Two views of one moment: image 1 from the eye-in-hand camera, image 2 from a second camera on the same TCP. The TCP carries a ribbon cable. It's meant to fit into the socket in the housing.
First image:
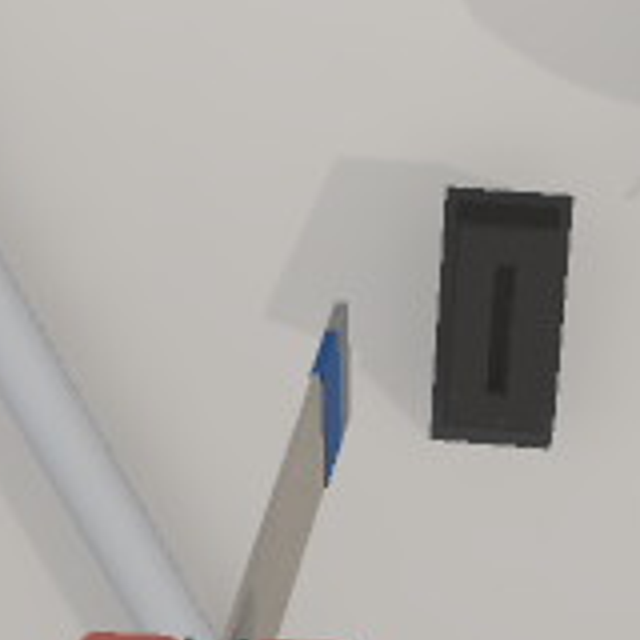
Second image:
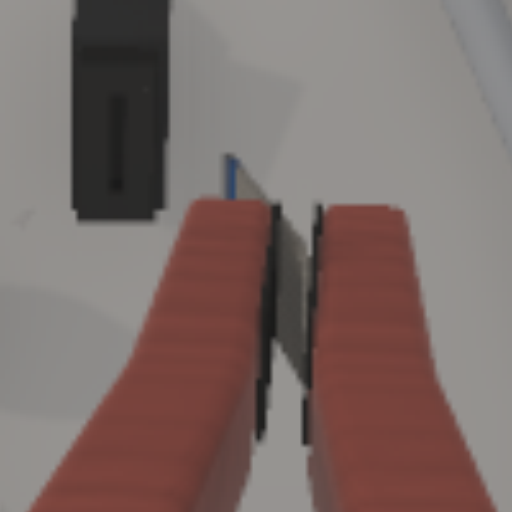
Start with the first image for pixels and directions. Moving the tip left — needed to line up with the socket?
No
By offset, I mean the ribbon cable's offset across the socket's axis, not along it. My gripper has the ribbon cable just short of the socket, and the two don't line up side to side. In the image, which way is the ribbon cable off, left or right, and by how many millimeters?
Left, 13.4 mm
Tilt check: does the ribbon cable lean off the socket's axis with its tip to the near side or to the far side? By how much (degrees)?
15° to the near side
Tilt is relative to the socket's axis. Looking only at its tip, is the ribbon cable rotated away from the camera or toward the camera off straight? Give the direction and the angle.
Toward the camera, 15°
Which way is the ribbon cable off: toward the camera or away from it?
Toward the camera, 0.8 mm.
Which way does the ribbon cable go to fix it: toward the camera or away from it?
Away from the camera, 0.8 mm.
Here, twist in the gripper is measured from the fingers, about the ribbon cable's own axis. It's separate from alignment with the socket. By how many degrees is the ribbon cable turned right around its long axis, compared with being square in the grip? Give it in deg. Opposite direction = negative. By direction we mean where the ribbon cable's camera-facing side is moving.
-4
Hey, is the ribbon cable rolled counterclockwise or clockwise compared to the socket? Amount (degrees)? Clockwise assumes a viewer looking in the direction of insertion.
2° counterclockwise
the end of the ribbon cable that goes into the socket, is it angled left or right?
right
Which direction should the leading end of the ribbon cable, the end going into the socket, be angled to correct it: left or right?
left
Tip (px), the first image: [343, 358]
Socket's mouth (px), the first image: [499, 331]
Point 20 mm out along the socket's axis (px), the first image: [495, 422]
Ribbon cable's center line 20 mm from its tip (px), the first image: [292, 511]
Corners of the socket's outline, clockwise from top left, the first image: [495, 266], [513, 267], [504, 394], [486, 393]
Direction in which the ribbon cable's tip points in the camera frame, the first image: [0.22, -0.54, 0.81]
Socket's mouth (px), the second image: [116, 145]
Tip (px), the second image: [228, 205]
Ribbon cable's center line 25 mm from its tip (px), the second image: [259, 248]
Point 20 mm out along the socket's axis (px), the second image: [107, 217]
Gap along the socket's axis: 13.1 mm
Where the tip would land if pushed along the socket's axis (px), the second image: [227, 159]
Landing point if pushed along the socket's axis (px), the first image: [355, 302]
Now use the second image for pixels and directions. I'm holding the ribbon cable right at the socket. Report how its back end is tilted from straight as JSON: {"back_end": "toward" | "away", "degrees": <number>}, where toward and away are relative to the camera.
{"back_end": "toward", "degrees": 15}
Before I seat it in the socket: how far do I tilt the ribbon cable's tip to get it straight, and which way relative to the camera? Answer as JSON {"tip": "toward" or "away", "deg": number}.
{"tip": "toward", "deg": 15}
